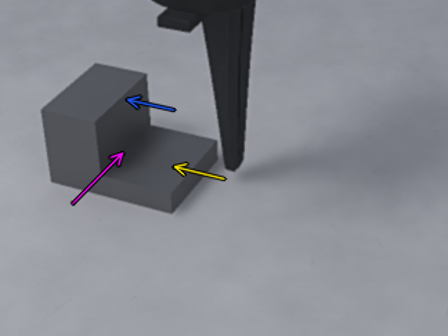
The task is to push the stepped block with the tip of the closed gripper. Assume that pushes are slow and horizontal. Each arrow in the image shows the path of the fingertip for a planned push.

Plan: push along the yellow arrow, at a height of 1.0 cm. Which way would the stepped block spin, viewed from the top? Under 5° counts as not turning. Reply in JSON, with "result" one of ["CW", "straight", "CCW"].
{"result": "straight"}
